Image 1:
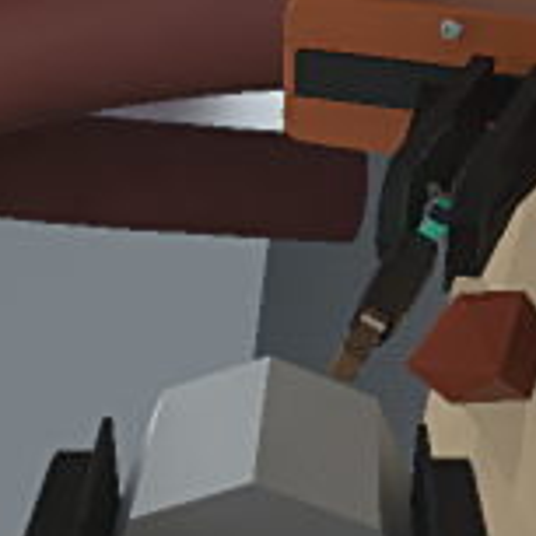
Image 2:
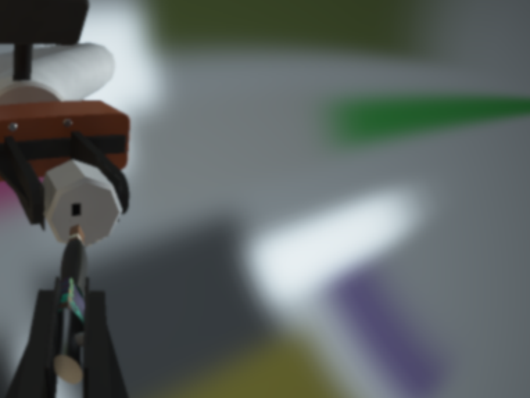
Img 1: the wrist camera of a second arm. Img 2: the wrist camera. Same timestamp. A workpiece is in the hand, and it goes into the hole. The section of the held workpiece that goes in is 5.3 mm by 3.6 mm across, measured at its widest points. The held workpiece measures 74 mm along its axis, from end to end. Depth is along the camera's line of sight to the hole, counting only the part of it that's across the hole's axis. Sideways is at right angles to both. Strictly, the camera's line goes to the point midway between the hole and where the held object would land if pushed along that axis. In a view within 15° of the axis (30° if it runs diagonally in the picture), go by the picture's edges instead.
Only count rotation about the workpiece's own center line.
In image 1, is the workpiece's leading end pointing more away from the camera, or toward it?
toward

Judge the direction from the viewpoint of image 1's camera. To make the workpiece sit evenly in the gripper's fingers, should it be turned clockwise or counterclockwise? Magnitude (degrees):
23° counterclockwise

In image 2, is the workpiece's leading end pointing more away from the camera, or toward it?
away

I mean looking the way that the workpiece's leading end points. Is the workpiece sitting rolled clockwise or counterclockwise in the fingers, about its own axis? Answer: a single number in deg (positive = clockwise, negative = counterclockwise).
-23
